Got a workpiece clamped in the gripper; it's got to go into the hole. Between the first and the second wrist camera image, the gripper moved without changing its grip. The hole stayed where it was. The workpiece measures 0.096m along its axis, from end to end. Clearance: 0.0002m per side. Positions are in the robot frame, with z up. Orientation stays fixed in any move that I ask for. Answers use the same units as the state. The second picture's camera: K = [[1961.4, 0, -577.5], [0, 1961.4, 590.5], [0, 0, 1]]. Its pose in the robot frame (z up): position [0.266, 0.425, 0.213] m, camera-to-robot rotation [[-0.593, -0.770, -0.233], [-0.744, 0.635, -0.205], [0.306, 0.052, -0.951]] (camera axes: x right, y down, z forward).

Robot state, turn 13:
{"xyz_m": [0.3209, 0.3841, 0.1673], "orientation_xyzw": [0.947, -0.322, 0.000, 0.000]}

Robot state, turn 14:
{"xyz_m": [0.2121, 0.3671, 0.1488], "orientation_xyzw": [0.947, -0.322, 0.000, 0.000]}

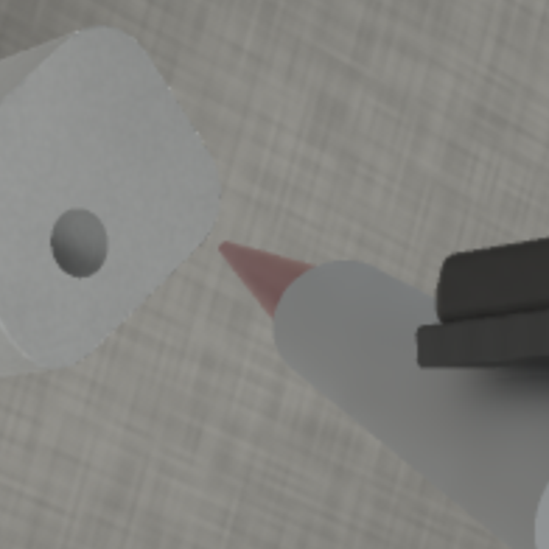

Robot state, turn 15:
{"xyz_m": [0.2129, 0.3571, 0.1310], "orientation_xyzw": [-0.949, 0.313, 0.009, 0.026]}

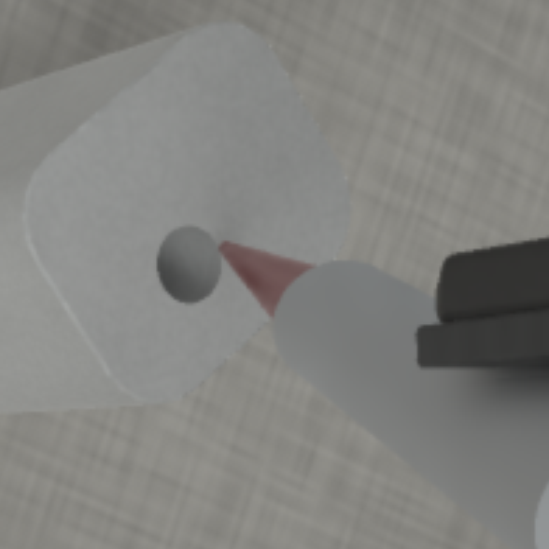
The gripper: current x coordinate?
0.2129 m
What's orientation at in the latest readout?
[-0.949, 0.313, 0.009, 0.026]
